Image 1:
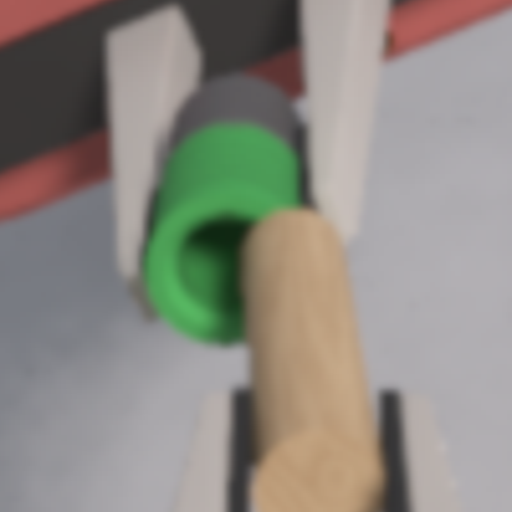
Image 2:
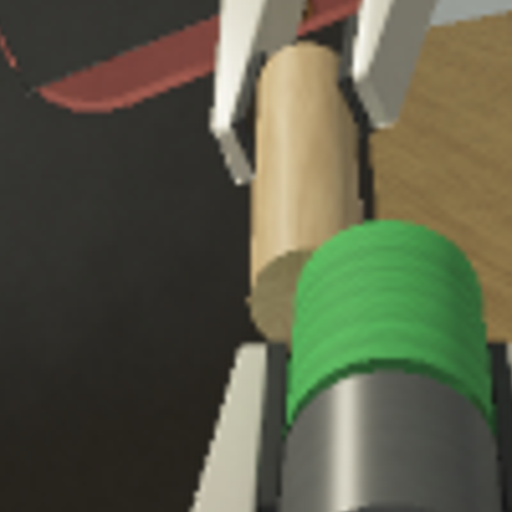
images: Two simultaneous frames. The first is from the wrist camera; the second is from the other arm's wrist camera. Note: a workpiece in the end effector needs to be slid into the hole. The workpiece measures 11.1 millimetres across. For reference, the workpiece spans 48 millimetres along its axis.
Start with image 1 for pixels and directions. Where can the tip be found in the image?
(294, 257)
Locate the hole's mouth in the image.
(226, 270)
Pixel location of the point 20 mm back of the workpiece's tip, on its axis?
(303, 342)
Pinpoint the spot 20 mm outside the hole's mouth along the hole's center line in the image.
(219, 355)
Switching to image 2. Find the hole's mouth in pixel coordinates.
(388, 304)
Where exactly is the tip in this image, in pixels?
(307, 301)
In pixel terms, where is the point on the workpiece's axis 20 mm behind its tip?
(306, 199)
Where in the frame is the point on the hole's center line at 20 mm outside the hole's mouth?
(388, 198)
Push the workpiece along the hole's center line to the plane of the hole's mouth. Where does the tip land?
(307, 311)
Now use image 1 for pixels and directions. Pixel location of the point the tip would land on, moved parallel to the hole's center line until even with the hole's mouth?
(294, 250)
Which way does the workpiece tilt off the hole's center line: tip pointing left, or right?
Left
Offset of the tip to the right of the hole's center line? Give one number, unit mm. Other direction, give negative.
7.3
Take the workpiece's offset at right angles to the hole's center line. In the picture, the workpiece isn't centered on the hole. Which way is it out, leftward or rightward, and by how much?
Rightward, 7.3 mm
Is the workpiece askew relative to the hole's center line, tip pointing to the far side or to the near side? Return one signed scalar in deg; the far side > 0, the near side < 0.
0.0
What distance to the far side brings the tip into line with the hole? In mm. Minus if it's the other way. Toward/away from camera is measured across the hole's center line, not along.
2.6
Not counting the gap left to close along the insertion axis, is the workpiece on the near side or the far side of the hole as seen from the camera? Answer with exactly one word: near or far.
near
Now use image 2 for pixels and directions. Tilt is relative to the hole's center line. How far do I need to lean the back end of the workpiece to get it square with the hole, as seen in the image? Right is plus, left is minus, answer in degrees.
2.4°
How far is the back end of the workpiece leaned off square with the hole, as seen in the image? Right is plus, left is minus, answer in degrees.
-2.4°
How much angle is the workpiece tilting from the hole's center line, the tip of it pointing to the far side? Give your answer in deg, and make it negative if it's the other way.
-1.2
